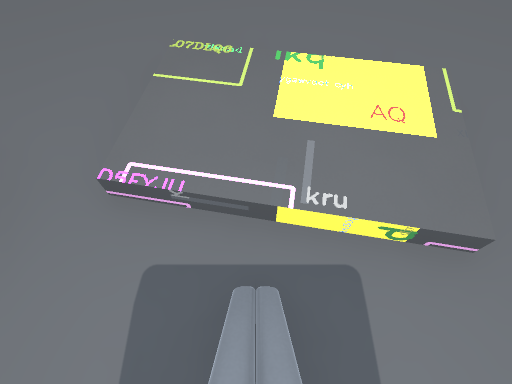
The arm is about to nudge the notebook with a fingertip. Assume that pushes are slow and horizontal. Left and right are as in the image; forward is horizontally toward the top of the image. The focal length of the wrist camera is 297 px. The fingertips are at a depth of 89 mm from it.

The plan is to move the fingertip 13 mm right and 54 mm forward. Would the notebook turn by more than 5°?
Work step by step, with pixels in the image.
The push goes from (255, 297) to (288, 156).
In the image, it goes mostly up.
The center of mass is at (295, 126).
The push's line passes through the center of mass.
Pushing up, through the center of mass, slides it with almost no turn.
Answer: No.

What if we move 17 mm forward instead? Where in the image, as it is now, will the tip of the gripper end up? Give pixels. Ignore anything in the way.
(255, 243)
